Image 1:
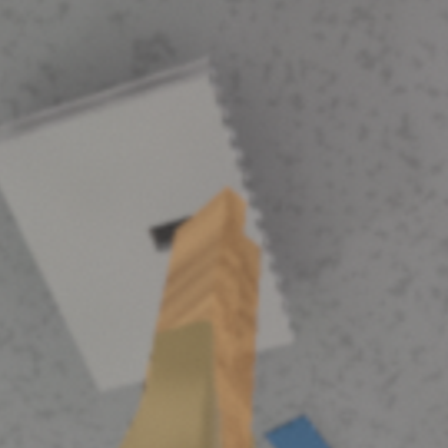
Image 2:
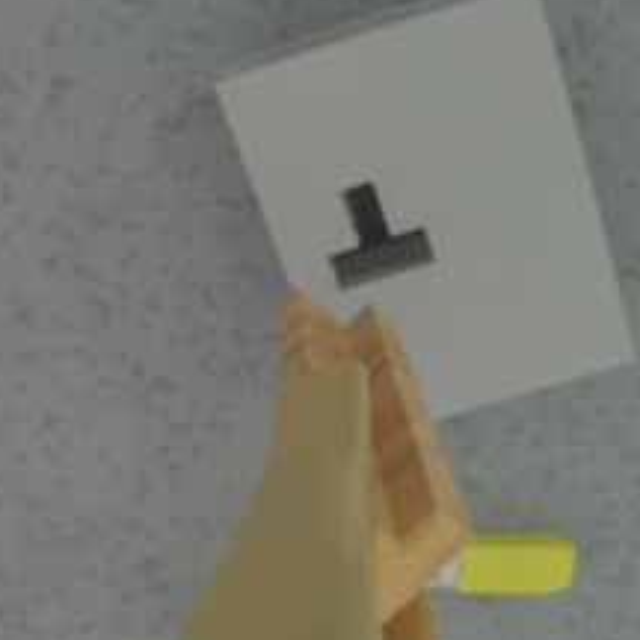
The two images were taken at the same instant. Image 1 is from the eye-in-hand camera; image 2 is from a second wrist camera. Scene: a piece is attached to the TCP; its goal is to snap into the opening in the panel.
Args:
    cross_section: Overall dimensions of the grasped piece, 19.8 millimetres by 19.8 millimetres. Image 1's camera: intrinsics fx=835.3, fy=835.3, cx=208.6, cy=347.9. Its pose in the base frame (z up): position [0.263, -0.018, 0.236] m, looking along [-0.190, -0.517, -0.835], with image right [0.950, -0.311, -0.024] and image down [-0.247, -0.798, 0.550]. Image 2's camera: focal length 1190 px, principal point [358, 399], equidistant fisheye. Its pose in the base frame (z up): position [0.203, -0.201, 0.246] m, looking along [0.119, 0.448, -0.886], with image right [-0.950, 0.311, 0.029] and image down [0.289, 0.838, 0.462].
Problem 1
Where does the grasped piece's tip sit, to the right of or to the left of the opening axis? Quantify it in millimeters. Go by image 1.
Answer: right, 9.3 mm
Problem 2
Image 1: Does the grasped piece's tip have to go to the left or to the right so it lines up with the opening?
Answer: left
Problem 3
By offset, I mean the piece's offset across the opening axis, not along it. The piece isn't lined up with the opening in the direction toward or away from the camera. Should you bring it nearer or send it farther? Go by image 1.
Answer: Farther
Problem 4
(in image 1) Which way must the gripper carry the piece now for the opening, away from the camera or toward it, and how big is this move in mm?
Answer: Away from the camera, 14.6 mm.
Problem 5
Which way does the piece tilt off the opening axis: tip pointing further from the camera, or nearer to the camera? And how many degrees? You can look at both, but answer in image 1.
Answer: nearer, 6.3°
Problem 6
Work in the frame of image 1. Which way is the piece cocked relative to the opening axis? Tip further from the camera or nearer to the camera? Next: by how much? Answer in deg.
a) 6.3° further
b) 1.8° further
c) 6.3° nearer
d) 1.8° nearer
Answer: c
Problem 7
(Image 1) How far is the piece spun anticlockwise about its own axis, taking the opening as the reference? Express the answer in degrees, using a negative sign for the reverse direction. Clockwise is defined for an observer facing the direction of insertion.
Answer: 27.9
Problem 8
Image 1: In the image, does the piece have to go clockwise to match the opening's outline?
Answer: Yes.
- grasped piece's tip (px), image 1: [228, 229]
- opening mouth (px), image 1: [194, 249]
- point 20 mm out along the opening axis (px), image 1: [191, 282]
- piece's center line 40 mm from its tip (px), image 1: [217, 320]
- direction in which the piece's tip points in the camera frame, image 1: [0.08, -0.63, 0.77]
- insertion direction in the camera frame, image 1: [0.02, -0.55, 0.83]
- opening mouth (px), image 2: [372, 232]
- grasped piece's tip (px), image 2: [324, 326]
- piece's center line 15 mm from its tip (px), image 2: [329, 350]
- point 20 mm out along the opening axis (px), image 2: [376, 266]
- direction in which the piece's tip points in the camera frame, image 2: [-0.08, -0.36, 0.93]
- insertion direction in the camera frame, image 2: [-0.03, -0.46, 0.89]
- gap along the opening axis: 15.9 mm
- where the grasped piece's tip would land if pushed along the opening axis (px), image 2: [324, 295]
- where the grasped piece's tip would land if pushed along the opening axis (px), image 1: [228, 205]
